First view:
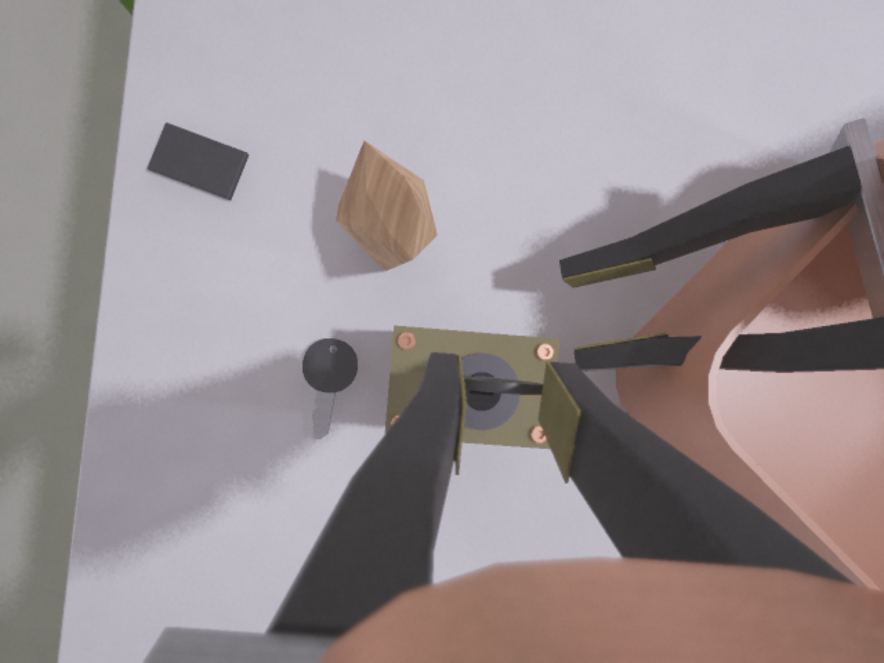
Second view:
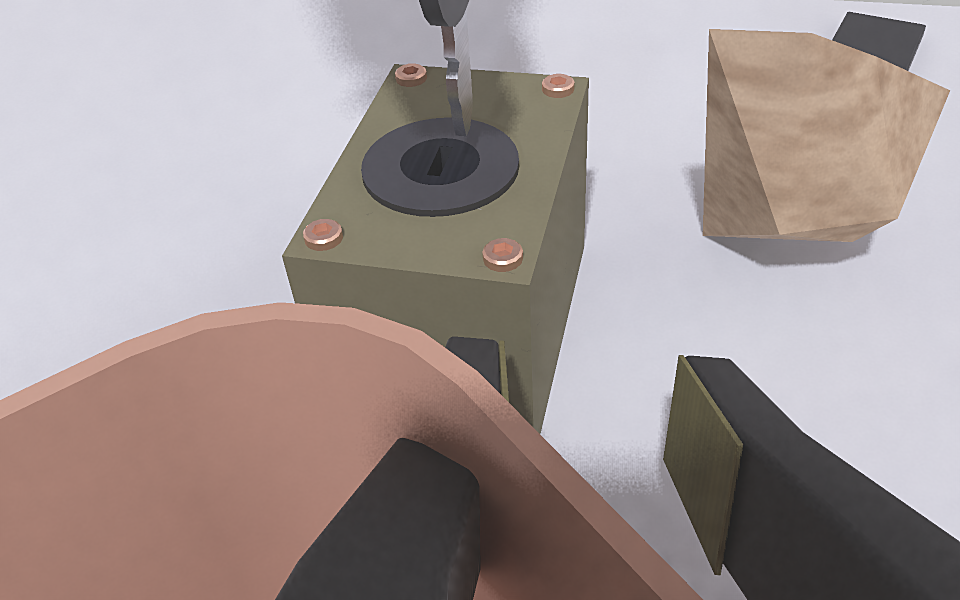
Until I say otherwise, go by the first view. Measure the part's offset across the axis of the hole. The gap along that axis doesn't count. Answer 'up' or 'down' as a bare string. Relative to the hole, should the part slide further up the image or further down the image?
down
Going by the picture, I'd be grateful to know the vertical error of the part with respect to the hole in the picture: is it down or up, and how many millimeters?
Up, 5 mm
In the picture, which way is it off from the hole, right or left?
right
